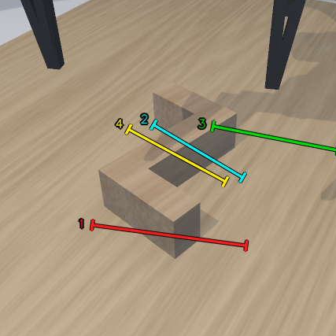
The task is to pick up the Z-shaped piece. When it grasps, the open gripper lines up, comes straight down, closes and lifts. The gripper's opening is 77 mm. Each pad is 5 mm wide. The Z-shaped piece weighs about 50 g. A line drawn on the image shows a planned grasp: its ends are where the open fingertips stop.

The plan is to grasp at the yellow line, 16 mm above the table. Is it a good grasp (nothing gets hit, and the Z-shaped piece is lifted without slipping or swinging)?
Yes
